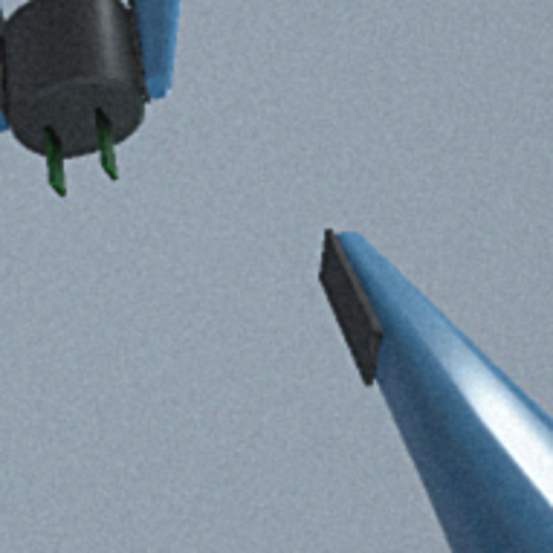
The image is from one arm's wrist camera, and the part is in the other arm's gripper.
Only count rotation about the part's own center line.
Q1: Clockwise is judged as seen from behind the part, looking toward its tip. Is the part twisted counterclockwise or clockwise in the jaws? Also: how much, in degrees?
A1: clockwise, 11.5 degrees
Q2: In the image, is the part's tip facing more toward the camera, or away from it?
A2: toward
